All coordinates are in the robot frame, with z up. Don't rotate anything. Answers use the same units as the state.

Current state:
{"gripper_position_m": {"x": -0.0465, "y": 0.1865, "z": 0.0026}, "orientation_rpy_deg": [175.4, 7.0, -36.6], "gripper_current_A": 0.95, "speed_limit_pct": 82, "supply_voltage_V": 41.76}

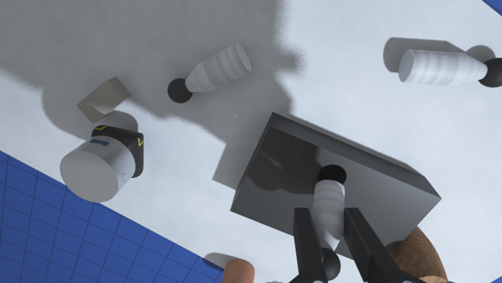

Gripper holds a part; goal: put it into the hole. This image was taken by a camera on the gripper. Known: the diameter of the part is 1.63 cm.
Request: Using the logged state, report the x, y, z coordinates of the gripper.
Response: {"x": -0.0465, "y": 0.1865, "z": 0.0026}
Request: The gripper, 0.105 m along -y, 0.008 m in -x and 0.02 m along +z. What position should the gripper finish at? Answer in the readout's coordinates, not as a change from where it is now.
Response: {"x": -0.0545, "y": 0.0815, "z": 0.0226}
